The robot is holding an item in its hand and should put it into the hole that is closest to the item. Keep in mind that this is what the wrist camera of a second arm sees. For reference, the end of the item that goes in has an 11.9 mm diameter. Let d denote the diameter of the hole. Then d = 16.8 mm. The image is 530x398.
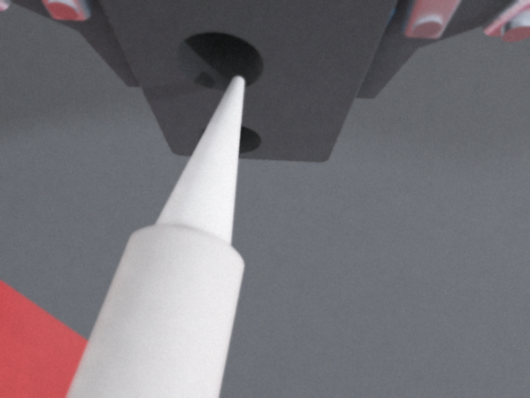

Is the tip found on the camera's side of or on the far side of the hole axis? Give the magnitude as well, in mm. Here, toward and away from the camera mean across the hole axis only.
Far side, 3.8 mm
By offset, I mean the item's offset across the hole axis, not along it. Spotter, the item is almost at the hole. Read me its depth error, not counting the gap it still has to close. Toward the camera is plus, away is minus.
-3.8 mm
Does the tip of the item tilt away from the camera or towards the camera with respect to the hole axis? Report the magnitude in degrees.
Away, 15 deg
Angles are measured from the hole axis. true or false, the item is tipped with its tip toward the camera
false
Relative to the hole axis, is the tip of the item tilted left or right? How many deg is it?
Right, 8 deg
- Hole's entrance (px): (219,64)
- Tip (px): (238,81)
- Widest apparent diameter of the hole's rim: 89 px
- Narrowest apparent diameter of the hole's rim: 57 px
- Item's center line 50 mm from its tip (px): (165,330)
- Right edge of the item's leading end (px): (244,82)
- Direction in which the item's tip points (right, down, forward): [0.15, -0.81, 0.57]
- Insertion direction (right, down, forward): [0.04, -0.94, 0.32]
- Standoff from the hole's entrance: 0.5 mm
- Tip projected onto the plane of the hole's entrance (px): (238,79)
